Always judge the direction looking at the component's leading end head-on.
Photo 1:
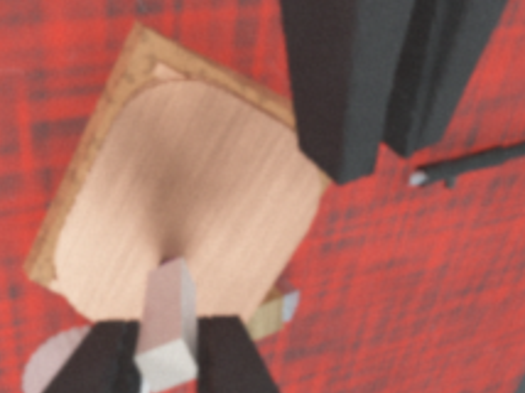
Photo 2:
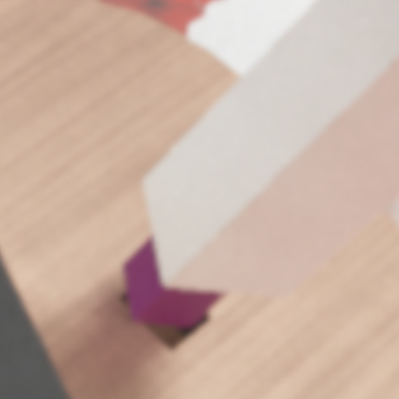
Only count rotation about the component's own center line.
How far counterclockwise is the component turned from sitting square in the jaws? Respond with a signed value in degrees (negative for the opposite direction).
-21
